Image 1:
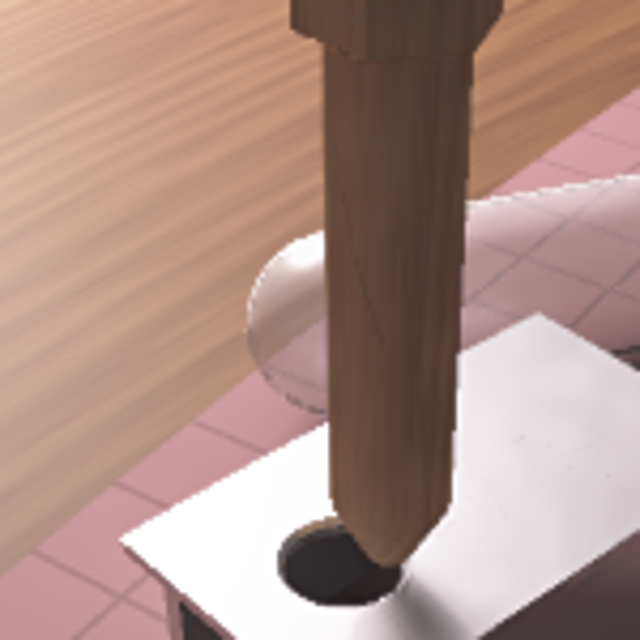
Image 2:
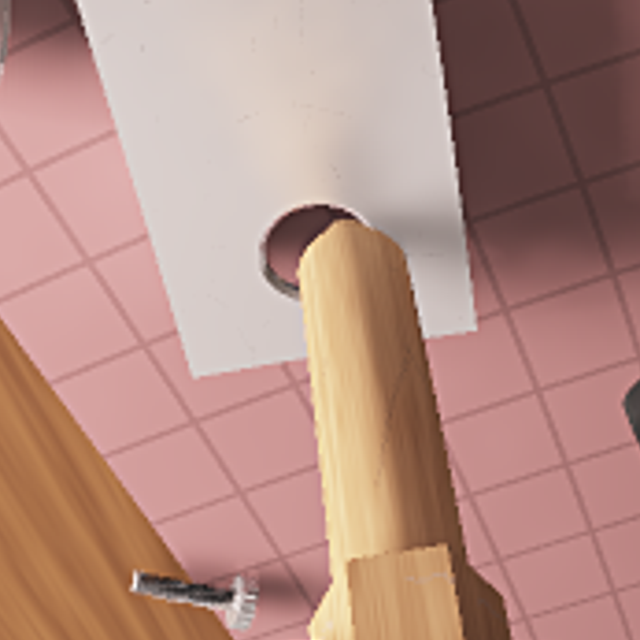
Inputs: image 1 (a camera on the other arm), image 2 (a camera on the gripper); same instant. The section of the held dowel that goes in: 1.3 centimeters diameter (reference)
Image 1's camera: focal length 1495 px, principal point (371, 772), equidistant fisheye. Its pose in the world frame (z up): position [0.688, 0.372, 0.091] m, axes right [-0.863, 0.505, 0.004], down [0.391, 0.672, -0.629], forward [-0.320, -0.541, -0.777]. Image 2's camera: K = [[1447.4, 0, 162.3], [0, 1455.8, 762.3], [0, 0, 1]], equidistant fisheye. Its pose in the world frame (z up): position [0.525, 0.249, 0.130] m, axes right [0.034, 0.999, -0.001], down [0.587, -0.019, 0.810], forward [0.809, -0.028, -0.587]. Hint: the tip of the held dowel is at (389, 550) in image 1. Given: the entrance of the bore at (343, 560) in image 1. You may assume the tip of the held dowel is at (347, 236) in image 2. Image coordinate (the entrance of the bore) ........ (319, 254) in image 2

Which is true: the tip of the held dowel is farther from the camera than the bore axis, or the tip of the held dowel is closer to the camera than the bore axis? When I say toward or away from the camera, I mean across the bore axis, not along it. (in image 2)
closer
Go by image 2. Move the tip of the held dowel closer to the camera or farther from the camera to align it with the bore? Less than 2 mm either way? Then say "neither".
farther
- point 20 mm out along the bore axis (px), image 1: (341, 418)
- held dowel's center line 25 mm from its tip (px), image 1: (392, 364)
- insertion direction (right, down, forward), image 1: [0.00, 0.63, 0.78]
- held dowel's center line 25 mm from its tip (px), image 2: (368, 361)
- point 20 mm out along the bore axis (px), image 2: (332, 350)
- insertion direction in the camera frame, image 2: [0.00, -0.81, 0.59]
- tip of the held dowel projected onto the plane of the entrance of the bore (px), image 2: (345, 226)
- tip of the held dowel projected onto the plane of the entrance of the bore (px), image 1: (389, 564)
